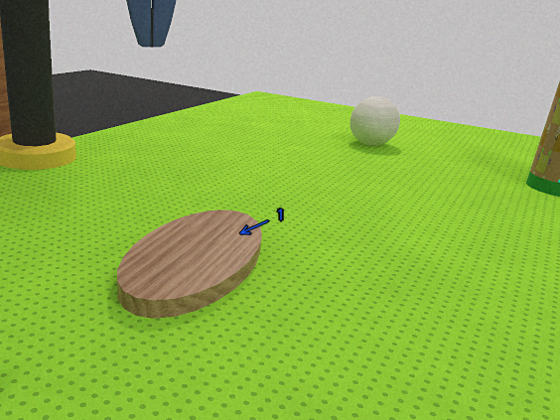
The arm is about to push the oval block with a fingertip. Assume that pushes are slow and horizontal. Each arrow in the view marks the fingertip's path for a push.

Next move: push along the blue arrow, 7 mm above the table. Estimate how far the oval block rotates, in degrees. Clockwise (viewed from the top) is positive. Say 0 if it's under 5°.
0

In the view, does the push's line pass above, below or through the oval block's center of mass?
Through it

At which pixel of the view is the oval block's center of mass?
[195, 255]

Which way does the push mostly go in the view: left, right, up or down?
left
